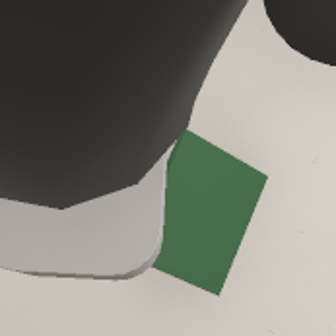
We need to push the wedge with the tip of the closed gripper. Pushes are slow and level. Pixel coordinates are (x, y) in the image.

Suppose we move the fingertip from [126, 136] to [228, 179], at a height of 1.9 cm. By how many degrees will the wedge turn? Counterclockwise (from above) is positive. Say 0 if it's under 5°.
-42
